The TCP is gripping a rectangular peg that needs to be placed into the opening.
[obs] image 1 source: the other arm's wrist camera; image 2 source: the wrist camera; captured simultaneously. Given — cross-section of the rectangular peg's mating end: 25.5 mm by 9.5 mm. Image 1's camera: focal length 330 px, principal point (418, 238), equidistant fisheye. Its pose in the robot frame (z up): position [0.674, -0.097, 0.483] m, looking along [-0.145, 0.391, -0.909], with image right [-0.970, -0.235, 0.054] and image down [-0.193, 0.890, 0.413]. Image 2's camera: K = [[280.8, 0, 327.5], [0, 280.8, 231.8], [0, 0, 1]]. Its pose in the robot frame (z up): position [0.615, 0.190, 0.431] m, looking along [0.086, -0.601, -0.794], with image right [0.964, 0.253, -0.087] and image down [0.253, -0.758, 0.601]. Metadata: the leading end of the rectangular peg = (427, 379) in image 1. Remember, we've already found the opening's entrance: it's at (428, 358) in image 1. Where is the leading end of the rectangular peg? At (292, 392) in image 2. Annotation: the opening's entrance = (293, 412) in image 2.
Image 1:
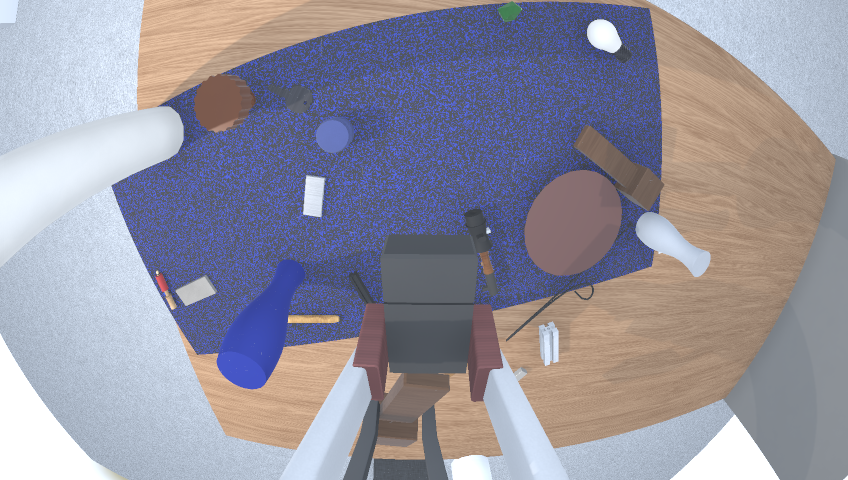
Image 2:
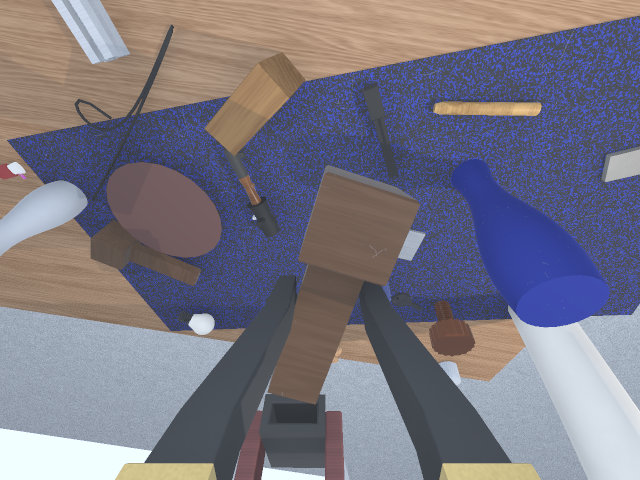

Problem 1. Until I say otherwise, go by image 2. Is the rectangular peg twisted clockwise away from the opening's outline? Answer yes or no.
Yes
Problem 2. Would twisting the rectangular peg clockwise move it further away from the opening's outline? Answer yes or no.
Yes
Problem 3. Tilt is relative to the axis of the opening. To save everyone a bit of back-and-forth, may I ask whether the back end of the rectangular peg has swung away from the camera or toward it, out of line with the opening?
Away
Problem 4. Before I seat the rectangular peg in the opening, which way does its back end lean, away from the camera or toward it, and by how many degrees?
Away from the camera, by 14.1 degrees.
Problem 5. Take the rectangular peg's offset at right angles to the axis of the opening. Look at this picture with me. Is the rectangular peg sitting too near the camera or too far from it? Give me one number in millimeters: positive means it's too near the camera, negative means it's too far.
-2.2 mm
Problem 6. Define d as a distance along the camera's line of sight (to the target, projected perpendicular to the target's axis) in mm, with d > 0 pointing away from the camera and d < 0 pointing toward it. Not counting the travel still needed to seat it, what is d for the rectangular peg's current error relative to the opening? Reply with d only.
2.2
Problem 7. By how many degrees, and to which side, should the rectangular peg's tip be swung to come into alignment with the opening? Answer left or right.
20.9 degrees, right
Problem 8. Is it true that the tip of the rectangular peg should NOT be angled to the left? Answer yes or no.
yes
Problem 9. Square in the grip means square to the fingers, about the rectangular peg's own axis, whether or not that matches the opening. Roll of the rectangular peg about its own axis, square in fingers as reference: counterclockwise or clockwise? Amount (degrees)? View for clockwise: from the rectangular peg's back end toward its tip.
Clockwise, 0.4°
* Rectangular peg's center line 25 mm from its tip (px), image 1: (415, 393)
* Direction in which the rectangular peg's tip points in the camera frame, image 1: [0.27, -0.69, -0.67]
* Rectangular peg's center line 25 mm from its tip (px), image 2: (305, 355)
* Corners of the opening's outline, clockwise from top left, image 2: (272, 402), (317, 402), (316, 422), (269, 422)
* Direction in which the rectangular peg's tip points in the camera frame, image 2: [-0.30, 0.91, 0.29]
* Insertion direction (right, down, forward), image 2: [-0.01, 0.81, 0.59]
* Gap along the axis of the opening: 18.7 mm
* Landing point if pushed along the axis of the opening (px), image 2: (294, 407)
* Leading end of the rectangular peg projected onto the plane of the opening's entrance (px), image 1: (428, 355)
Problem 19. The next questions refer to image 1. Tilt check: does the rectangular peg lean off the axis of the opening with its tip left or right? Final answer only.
Right
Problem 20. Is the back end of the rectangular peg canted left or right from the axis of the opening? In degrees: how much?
Left, 16.9°
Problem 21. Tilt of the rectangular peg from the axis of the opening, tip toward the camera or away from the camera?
Toward
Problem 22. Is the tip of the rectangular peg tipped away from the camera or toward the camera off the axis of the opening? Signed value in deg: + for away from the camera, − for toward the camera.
-18.8
